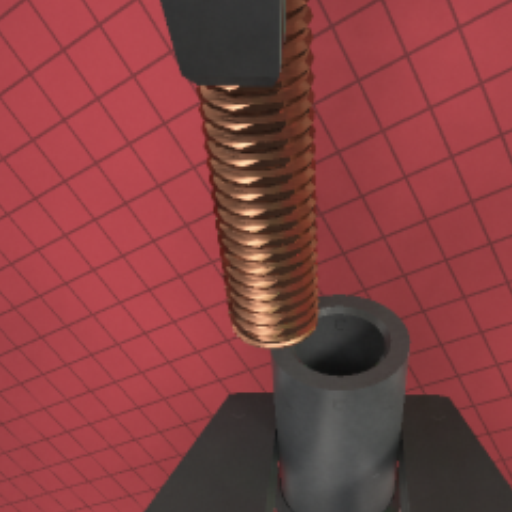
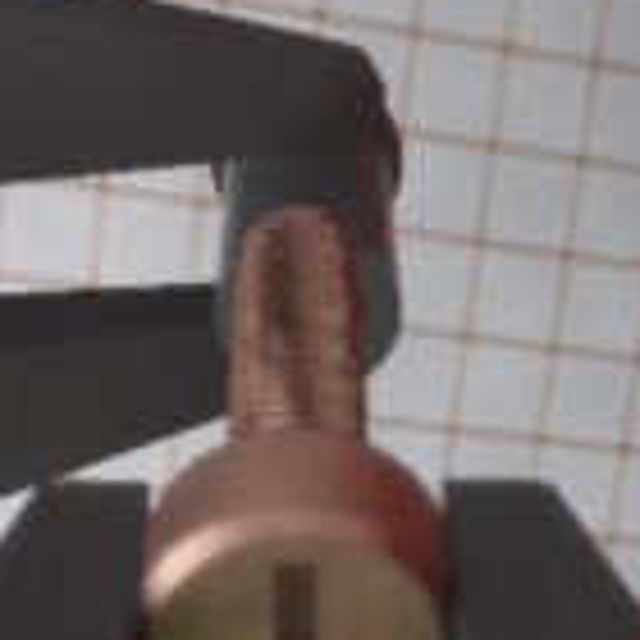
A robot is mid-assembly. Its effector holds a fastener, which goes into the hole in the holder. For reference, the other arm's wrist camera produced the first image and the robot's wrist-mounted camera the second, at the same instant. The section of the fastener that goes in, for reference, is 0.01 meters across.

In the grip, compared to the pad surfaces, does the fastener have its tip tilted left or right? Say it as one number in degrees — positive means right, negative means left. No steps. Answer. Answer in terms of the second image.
0
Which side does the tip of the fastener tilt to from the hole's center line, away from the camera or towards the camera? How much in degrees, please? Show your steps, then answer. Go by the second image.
If it were straight, the fastener would be seen about 29° from end-on
It's seen about 29° from end-on
Its back end leans 29 - 29 = 0°
Answer: 0°
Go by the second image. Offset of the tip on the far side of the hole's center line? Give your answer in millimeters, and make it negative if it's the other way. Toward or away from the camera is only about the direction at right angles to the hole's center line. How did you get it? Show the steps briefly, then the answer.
The second image: tip at (298, 259), hole at (308, 315)
The first image: tip at (274, 320), hole at (339, 339)
Let g be the gap along the axis, d the offset away from the second image's camera, and s the offset to the right in the second image
s ≈ -0.8 mm
In the second image it looks -4.5 mm out along the axis: 0.51 g + 0.86 d = -4.5
In the first image it looks 2.0 mm out along the axis: 0.74 g + 0.67 s = 2.0
Solving: g = 3.4 mm, d = -7.3 mm
Answer: -7.3
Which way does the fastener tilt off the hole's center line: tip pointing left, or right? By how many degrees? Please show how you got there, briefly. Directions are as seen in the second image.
Tip at (298, 259)
30 mm back along its center line: (297, 480)
If it were straight, that would be at (298, 481)
The difference has a component of 1.5 px left
At about 15.01 px/mm, that's 1.5 / 15.01 = 0.1 mm
Its back end leans asin(0.1 / 30) = 0° that way
Answer: 0°
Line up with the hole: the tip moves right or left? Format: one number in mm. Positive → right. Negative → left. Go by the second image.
0.8
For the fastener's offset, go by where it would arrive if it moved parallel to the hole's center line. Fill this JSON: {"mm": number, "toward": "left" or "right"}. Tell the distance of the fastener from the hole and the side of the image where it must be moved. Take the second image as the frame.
{"mm": 0.8, "toward": "right"}
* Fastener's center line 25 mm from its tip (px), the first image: (256, 95)
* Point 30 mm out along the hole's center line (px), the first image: (343, 72)
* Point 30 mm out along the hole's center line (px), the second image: (310, 534)
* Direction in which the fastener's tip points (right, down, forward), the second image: [-0.01, -0.65, 0.76]
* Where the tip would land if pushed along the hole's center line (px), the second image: (298, 239)
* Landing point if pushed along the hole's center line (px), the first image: (276, 343)
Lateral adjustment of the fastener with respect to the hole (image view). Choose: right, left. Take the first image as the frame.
Right
